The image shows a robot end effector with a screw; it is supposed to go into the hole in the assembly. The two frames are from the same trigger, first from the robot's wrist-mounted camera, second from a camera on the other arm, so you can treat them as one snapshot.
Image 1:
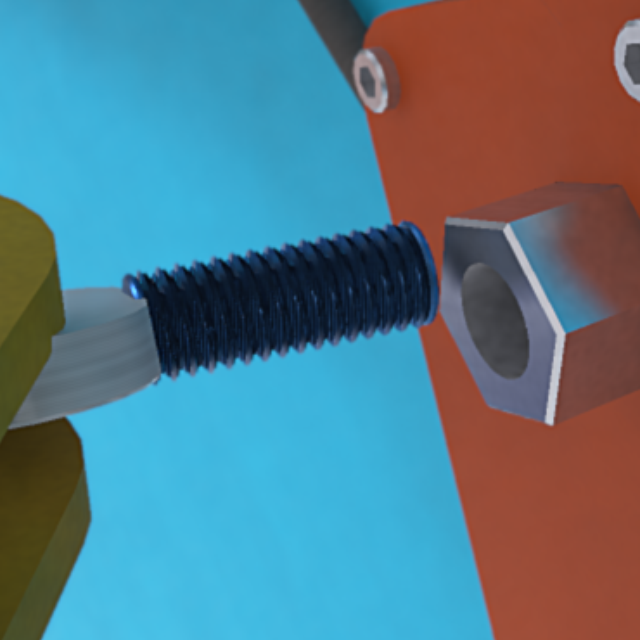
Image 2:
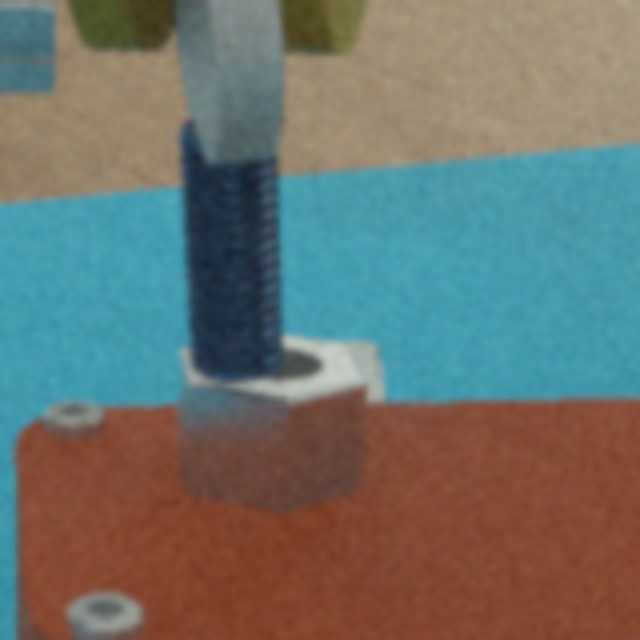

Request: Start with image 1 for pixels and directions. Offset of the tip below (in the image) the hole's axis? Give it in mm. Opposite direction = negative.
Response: -5.1
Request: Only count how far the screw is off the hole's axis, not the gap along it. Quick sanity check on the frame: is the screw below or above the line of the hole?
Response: Above
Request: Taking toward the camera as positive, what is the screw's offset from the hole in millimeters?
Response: -4.4 mm
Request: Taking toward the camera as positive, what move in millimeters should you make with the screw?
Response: 4.4 mm
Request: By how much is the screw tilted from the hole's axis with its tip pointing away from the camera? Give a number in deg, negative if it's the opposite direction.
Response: -6
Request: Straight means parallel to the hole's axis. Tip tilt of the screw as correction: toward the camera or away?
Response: As correction, the tip should be tilted 6° away from the camera.
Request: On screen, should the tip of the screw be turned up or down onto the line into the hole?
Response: up
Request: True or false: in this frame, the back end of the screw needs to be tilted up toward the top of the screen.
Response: False
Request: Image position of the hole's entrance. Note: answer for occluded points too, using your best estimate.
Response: [494, 322]
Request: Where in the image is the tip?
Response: [420, 272]
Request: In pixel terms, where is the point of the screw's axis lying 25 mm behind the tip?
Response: [69, 343]
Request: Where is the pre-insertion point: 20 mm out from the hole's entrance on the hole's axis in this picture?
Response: [238, 416]
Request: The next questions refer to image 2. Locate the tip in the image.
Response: [236, 362]
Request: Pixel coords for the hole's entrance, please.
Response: [272, 362]
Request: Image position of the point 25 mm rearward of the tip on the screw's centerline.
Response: [225, 75]
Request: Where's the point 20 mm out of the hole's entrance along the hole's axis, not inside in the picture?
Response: [283, 133]
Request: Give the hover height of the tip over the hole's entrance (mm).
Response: 2.1 mm
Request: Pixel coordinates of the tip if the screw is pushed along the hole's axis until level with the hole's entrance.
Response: [235, 386]
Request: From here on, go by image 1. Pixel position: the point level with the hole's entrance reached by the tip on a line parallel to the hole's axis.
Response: [444, 264]
